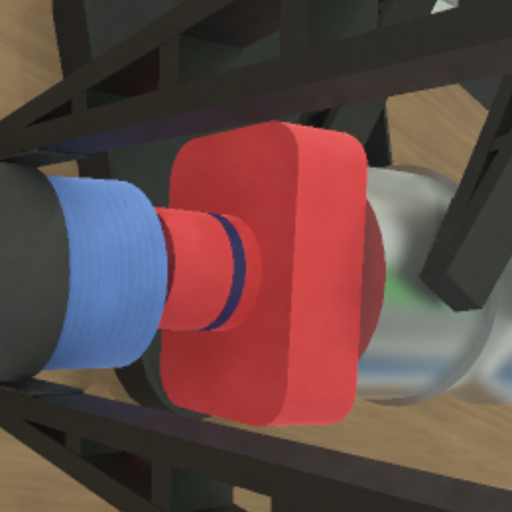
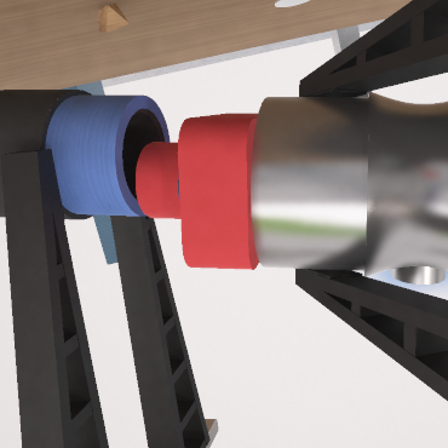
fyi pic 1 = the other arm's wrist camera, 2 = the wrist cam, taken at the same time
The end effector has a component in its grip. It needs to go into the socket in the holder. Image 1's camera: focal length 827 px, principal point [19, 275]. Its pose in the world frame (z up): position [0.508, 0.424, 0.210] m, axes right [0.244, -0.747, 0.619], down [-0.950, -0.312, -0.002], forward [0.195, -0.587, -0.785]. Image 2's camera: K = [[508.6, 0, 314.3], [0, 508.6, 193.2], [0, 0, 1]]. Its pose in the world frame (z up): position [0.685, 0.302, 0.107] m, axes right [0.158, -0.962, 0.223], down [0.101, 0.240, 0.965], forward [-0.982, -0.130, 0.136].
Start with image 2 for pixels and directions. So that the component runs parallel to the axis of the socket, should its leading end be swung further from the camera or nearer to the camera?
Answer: further
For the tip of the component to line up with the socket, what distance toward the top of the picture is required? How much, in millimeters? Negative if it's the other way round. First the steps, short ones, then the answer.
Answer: Leading end at [151, 180], socket at [146, 156]
Gap along the axis ≈ 1.6 mm
Pushed straight in, it lands at [145, 179]
Its miss has a component of 23.7 px toward the bottom of the picture
Scale that way ≈ 3.68 px/mm
Offset = 23.7 / 3.68 = 6.4 mm
=> 6.4
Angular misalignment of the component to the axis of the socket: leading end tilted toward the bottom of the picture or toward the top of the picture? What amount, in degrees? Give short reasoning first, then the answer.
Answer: Leading end at [151, 180]
50 mm back along its center line: [335, 183]
If it were straight, that would be at [334, 183]
The difference has a component of 0.1 px toward the bottom of the picture
At about 3.84 px/mm, that's 0.1 / 3.84 = 0.0 mm
Its back end leans asin(0.0 / 50) = 0° that way
=> 0°
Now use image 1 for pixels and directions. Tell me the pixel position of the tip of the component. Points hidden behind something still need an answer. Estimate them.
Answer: [140, 267]
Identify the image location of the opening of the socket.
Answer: [112, 274]
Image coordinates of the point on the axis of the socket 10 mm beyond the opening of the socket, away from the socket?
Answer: [160, 274]
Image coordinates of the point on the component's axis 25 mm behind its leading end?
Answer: [256, 275]
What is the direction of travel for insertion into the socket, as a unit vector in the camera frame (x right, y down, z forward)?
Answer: [-0.90, -0.01, -0.43]
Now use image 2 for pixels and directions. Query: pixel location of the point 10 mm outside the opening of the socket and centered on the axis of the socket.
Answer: [181, 156]
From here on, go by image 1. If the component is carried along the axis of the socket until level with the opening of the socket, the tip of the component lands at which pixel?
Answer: [132, 267]
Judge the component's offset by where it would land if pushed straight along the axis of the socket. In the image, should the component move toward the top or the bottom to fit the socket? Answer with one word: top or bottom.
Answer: bottom
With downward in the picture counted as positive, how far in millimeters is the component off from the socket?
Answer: -1.3 mm
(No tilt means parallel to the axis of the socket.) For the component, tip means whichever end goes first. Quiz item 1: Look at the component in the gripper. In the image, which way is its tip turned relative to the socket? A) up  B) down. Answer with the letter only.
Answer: A
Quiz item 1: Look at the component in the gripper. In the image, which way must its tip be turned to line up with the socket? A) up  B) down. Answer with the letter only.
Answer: B
